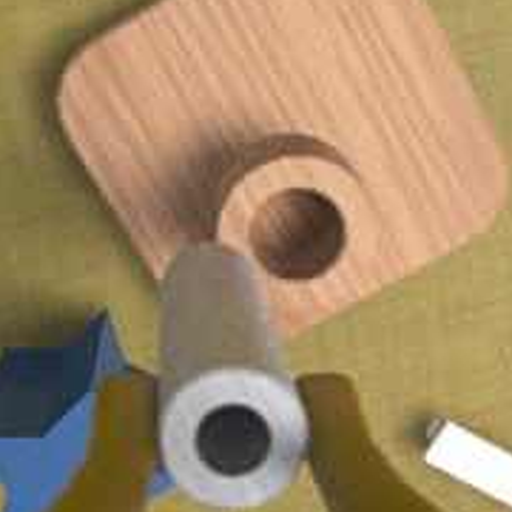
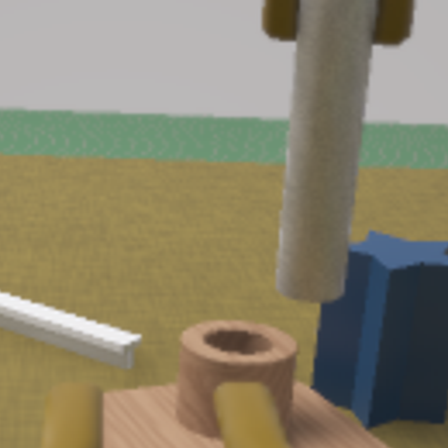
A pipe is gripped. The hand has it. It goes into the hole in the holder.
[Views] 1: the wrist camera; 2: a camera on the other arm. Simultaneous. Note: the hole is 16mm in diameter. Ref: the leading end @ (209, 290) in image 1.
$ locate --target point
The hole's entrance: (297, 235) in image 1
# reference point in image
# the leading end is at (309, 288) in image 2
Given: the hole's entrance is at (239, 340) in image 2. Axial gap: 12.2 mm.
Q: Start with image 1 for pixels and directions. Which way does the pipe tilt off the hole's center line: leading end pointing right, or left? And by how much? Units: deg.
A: 2 degrees left
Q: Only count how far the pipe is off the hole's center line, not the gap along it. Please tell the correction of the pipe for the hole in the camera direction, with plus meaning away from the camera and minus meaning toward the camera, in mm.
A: -2.9 mm
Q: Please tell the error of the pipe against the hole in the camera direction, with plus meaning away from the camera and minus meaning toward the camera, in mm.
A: +2.9 mm
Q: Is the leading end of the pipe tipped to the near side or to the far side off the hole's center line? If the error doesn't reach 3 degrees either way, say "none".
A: far side
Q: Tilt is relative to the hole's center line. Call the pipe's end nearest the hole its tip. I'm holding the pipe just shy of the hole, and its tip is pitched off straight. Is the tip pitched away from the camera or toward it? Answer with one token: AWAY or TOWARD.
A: AWAY
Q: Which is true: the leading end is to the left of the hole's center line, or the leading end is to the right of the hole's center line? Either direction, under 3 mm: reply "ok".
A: left
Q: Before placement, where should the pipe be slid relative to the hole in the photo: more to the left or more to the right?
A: It should be slid more to the right.
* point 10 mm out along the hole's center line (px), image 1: (301, 252)
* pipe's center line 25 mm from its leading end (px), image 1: (215, 327)
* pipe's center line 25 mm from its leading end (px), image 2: (320, 183)
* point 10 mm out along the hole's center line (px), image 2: (243, 299)
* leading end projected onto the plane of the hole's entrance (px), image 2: (303, 338)
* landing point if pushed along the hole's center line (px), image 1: (208, 267)
